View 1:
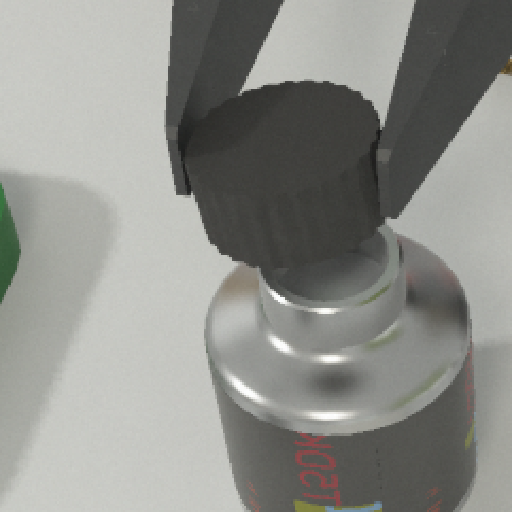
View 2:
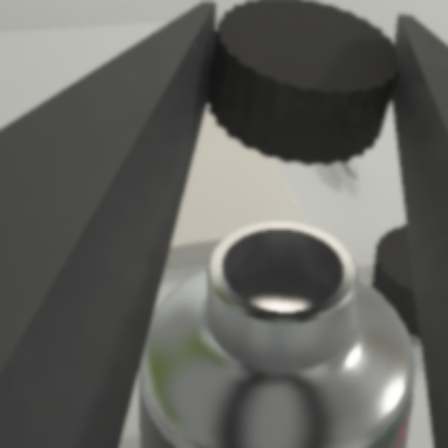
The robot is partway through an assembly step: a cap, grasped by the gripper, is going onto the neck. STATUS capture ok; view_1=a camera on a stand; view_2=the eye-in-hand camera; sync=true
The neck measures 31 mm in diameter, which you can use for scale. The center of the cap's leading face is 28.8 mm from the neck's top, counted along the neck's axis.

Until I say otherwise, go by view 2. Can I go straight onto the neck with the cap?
Not yet. Swing the cap's upper end 8 degrees left and 7 degrees farther from the camera, pivoting on its bottom. Move the cap 14.5 mm closer to the camera. Then guide it straight on.
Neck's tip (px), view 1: (329, 256)
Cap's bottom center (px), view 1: (299, 207)
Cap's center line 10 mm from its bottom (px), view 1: (288, 165)
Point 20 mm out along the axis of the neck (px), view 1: (320, 188)
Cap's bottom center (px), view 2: (294, 107)
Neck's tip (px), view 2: (283, 265)
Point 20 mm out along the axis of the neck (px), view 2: (288, 181)
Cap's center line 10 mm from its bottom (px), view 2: (303, 67)
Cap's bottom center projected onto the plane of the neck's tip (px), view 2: (287, 223)
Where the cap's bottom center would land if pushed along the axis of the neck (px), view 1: (313, 307)
